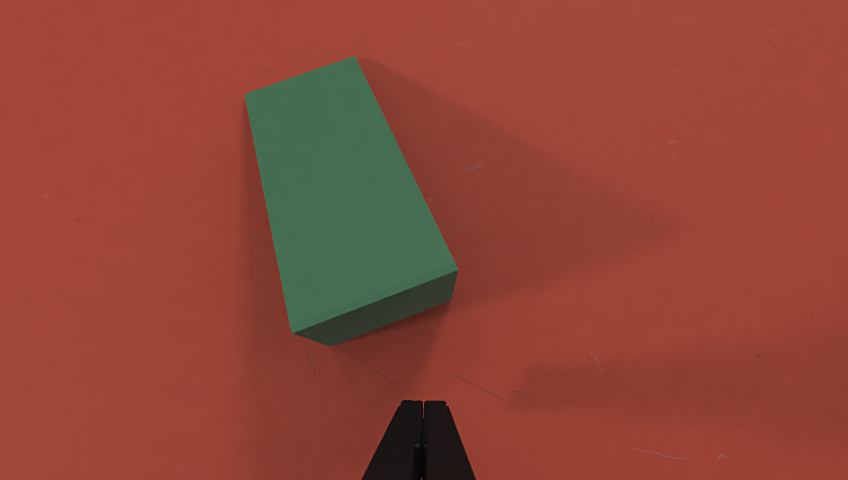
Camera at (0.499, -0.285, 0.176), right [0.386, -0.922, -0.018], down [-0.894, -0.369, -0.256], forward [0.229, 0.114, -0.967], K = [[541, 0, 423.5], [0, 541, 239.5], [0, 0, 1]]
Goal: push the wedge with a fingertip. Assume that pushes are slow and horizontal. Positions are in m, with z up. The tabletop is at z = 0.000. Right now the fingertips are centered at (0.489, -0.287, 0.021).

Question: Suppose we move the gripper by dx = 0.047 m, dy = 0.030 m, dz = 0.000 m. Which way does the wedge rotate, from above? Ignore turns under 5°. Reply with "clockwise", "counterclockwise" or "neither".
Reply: counterclockwise

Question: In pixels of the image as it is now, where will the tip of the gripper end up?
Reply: (392, 227)

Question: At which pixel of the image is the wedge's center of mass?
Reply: (350, 215)
